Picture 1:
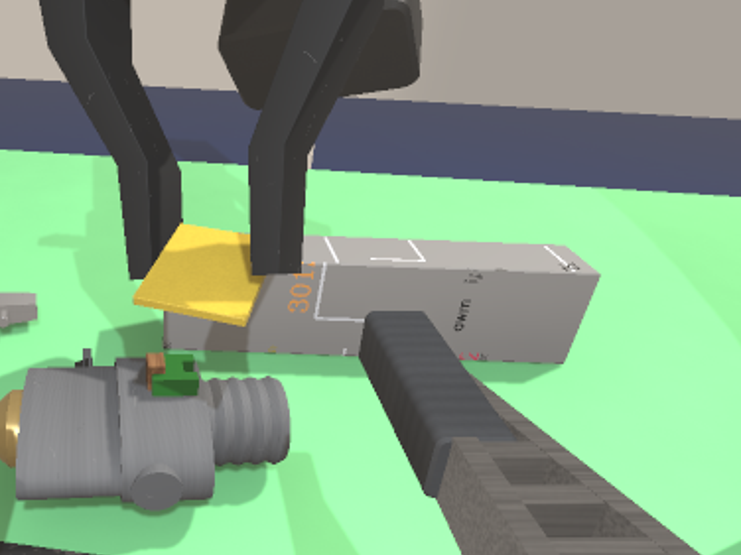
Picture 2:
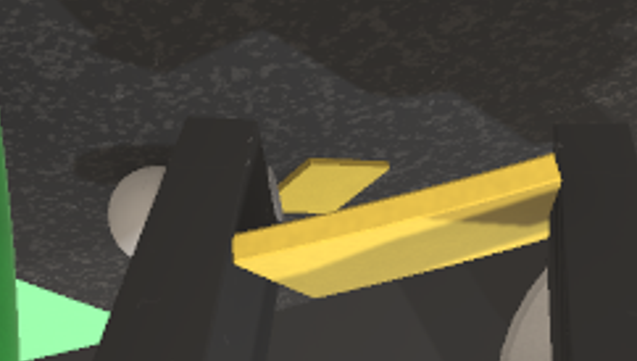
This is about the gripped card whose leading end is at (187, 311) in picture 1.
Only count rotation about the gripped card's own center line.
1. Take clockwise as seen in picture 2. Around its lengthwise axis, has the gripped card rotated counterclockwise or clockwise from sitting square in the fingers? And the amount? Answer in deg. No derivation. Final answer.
16° counterclockwise
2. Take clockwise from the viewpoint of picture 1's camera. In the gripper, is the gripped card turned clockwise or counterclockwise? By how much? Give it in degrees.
16° clockwise
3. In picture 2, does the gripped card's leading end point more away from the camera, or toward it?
away
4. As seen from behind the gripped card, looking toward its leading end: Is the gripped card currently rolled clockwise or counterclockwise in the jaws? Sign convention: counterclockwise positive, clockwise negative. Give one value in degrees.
16
